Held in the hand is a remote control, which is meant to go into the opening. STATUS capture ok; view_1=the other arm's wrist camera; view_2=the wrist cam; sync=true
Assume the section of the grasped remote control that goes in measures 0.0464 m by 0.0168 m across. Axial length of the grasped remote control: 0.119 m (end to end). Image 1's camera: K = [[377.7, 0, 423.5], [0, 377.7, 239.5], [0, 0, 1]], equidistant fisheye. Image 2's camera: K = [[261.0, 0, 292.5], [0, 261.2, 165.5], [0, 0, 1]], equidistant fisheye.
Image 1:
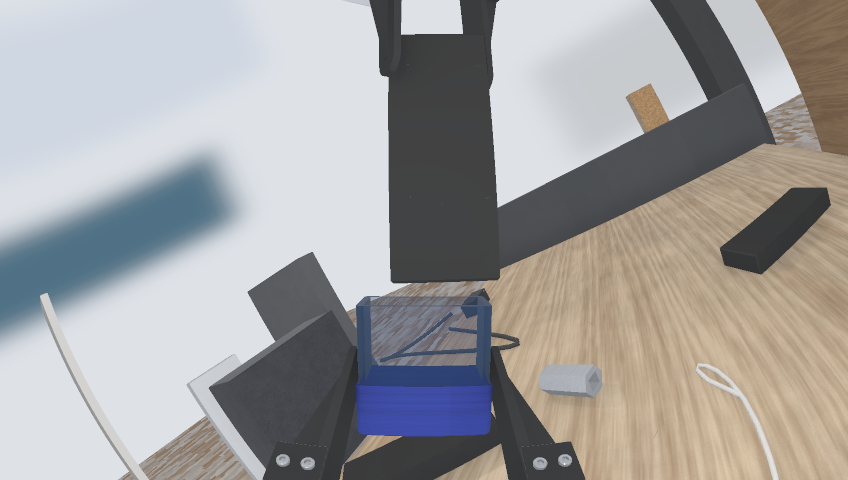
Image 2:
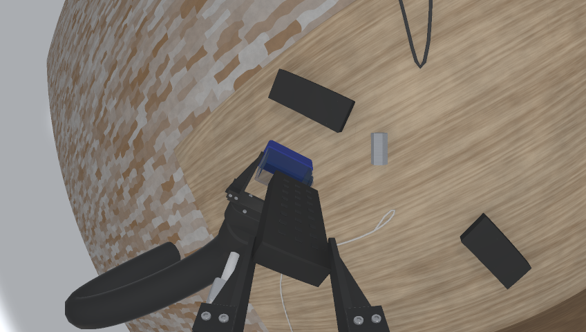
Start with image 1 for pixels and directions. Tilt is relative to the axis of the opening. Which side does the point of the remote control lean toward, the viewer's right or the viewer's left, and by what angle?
The viewer's right, 2°
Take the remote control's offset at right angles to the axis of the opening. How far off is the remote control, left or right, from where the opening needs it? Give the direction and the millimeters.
9.1 mm right
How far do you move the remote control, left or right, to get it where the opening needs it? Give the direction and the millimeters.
9.1 mm left
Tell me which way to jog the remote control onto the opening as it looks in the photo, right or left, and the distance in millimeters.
Left, 9.1 millimeters
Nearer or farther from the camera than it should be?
farther
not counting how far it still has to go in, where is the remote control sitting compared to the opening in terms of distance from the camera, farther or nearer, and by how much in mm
farther, 3.2 mm
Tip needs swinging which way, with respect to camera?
Away from the camera.
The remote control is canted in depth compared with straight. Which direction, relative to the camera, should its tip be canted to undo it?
Away from the camera
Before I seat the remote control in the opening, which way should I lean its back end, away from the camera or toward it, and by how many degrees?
Toward the camera, by 4 degrees.
